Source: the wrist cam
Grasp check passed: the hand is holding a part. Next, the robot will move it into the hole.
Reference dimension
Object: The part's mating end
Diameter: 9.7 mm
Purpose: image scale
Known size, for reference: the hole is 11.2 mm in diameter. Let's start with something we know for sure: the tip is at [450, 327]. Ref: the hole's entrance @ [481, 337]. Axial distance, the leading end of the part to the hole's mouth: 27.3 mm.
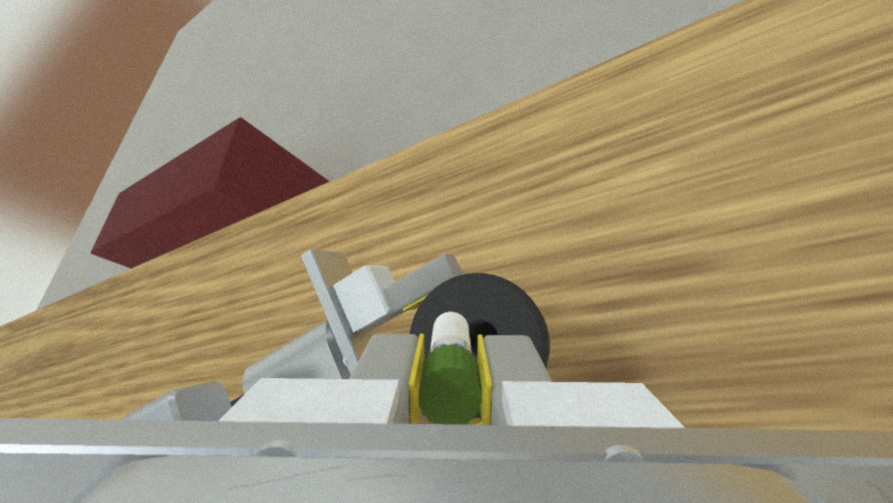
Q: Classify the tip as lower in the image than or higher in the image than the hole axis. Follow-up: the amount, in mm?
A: 2.7 mm higher

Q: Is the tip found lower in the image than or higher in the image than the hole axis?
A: Higher

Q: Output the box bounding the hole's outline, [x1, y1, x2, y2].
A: [464, 321, 497, 355]

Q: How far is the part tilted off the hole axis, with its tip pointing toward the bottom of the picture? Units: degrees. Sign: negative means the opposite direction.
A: -19

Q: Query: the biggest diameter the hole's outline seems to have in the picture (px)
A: 34

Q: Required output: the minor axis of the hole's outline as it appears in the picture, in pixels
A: 33

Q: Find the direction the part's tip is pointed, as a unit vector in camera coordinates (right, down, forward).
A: [0.01, -0.14, 0.99]

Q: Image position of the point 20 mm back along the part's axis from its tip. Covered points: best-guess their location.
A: [450, 354]

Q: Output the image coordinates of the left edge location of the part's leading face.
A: [435, 329]

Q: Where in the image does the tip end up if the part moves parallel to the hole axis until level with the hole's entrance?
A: [469, 329]

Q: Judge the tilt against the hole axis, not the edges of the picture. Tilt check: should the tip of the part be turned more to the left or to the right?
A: right

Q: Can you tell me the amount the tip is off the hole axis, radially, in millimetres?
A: 4.6
